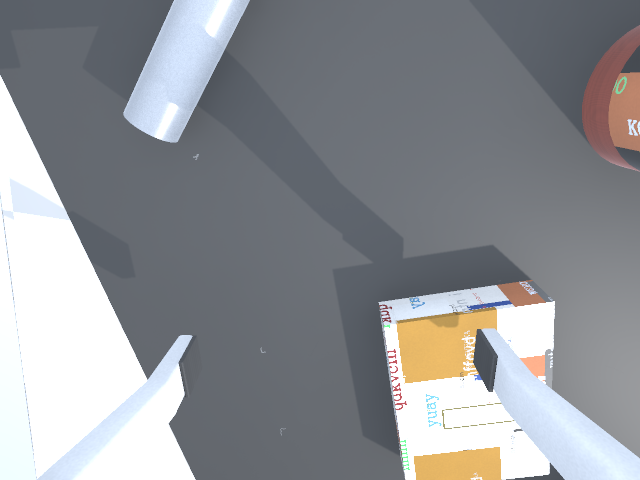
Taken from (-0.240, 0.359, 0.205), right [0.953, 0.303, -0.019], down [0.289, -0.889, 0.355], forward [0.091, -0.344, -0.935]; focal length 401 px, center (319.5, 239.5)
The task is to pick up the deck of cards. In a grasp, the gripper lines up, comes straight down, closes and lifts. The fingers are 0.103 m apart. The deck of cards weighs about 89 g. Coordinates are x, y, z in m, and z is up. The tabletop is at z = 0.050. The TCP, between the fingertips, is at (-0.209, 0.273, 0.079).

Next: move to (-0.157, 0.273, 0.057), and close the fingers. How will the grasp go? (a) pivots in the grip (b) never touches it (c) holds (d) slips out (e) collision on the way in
c

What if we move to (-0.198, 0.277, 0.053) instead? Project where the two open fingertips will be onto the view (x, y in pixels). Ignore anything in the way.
(245, 315) and (483, 309)

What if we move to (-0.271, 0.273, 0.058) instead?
(70, 281) and (318, 274)
